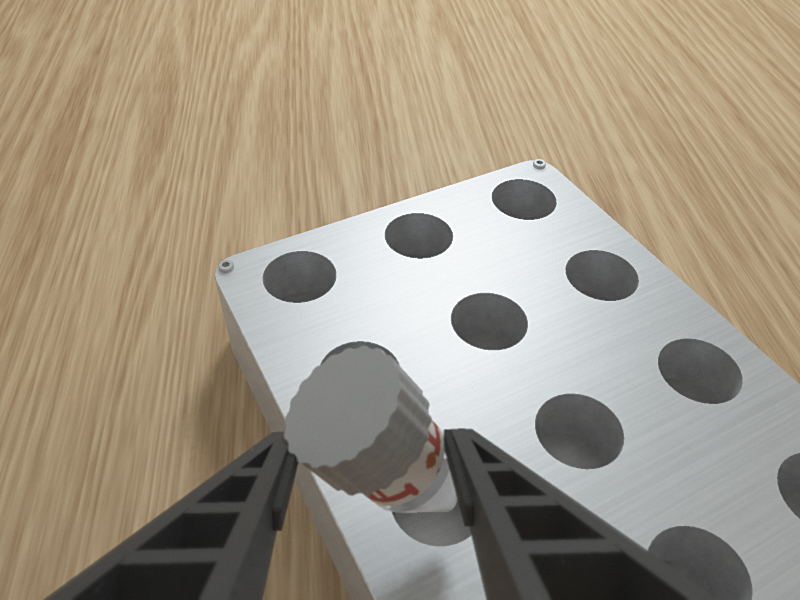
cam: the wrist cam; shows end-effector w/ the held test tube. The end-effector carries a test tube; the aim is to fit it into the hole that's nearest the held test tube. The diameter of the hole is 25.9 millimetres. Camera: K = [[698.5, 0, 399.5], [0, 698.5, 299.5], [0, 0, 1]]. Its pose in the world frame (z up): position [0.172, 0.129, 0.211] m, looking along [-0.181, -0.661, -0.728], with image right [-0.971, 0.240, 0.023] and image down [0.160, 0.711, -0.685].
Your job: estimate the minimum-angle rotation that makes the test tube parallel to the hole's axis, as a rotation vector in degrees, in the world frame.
[-7, -30, 0]
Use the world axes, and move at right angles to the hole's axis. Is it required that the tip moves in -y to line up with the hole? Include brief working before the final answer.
Move right ≈ -2.3 mm, along [-0.92, 0.40, 0.00]
Move away from the camera ≈ 5.9 mm, along [-0.40, -0.92, 0.00]
y: -2.3 × 0.4 + 5.9 × -0.92 = -6.3 mm
=> yes
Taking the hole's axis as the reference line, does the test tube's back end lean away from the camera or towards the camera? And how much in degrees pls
towards, 6°
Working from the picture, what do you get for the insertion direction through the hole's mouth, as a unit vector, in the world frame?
[0.00, 0.00, -1.00]
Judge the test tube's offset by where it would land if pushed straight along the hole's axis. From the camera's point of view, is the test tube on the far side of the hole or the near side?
The near side
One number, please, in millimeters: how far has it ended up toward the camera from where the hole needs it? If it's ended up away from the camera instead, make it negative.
+5.9 mm
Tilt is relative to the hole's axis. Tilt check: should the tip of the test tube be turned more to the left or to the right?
left
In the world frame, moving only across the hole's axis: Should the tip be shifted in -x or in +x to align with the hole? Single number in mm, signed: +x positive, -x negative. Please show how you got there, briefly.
Move right ≈ -2.3 mm, along [-0.92, 0.40, 0.00]
Move away from the camera ≈ 5.9 mm, along [-0.40, -0.92, 0.00]
x: -2.3 × -0.92 + 5.9 × -0.4 = -0.2 mm
=> -0.2
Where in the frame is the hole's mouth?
(437, 499)
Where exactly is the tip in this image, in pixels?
(446, 501)
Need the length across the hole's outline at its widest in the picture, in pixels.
96 px
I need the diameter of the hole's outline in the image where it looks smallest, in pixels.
88 px
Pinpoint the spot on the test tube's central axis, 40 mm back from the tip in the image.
(363, 424)
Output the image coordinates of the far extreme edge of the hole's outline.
(443, 458)
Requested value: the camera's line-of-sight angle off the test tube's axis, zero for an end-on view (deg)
36°
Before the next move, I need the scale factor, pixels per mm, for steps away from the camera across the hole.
3.4
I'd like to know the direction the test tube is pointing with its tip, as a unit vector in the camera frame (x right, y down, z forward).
[0.49, 0.59, 0.64]
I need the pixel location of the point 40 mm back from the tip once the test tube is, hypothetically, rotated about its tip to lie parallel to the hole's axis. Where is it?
(460, 410)
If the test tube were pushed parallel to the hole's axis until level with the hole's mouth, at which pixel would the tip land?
(443, 521)
